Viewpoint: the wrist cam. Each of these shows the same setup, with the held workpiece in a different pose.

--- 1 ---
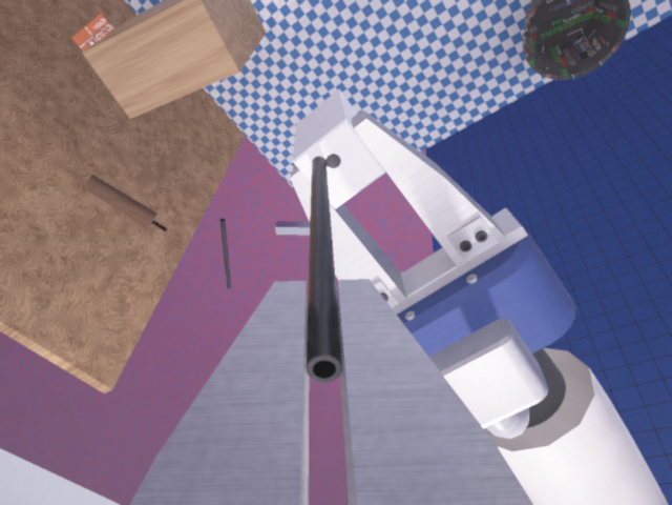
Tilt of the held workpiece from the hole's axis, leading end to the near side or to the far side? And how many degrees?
3.8 degrees to the far side

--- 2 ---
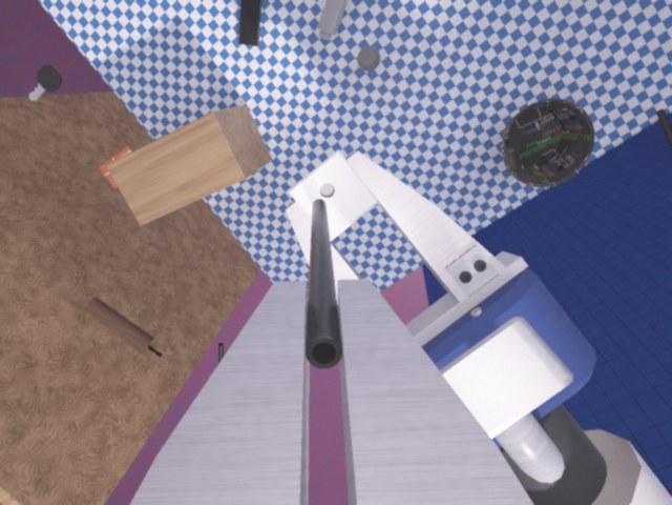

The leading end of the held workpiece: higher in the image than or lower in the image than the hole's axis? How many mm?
7 mm lower

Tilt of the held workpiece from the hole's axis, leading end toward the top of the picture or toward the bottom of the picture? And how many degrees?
7.5 degrees up

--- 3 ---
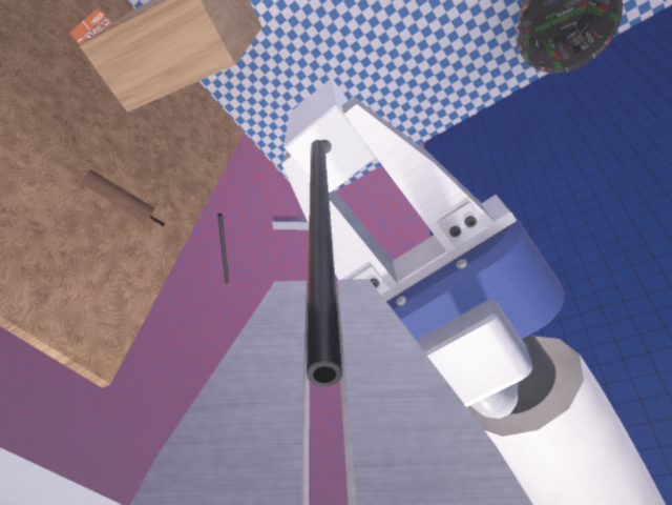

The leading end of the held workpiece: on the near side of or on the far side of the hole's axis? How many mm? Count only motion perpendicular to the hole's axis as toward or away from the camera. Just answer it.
3 mm to the near side

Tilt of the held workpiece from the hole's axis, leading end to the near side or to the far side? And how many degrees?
0.0 degrees

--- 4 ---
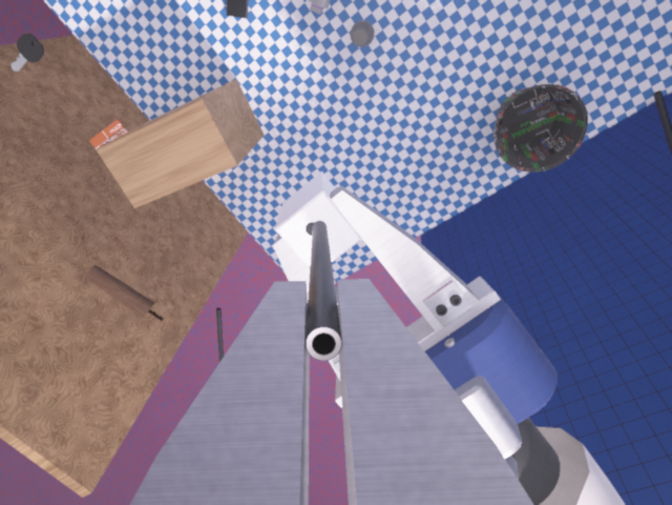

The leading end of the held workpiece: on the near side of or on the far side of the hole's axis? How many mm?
3 mm to the near side

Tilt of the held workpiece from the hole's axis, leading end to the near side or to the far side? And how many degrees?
6.3 degrees to the far side

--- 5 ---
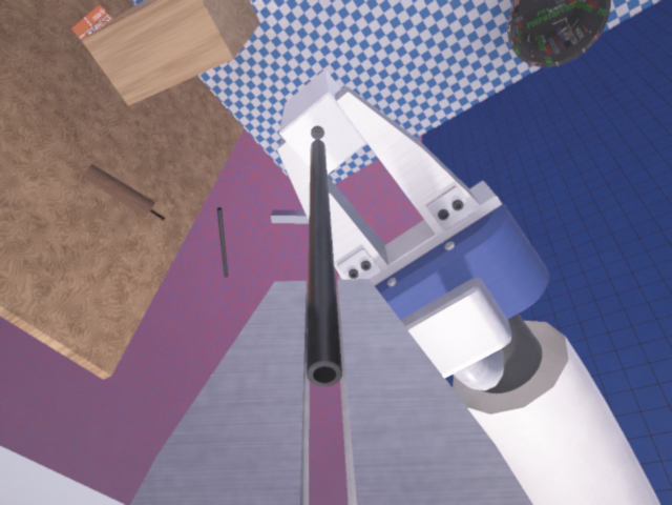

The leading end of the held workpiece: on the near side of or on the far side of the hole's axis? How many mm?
0 mm

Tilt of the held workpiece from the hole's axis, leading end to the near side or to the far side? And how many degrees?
0.0 degrees

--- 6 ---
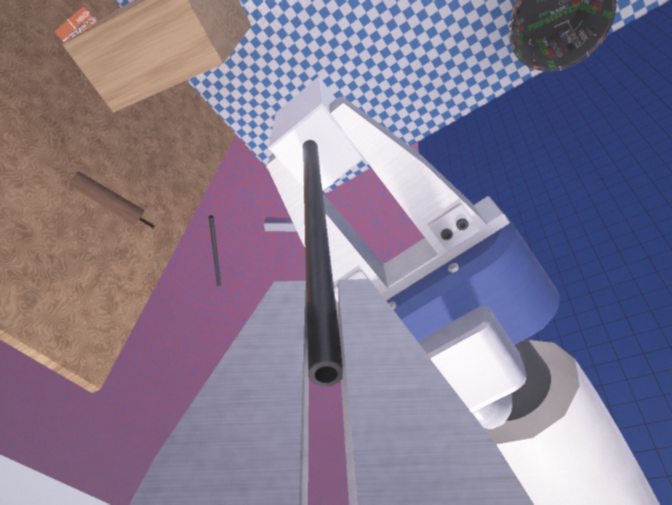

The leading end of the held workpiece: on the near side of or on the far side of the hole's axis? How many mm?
0 mm

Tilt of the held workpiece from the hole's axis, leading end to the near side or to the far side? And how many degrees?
0.1 degrees to the far side

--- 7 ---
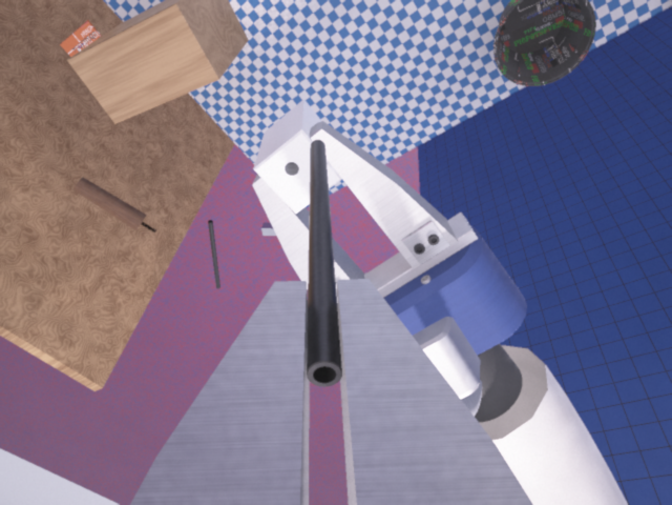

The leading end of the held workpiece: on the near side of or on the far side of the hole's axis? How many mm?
15 mm to the near side

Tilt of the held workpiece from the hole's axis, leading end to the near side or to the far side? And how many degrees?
0.0 degrees

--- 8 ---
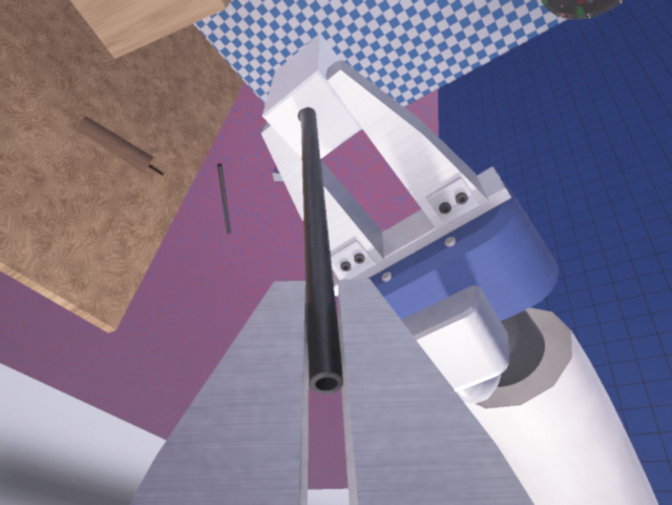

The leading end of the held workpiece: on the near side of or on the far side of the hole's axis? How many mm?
1 mm to the near side

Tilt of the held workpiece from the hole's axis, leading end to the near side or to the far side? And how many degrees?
0.5 degrees to the far side
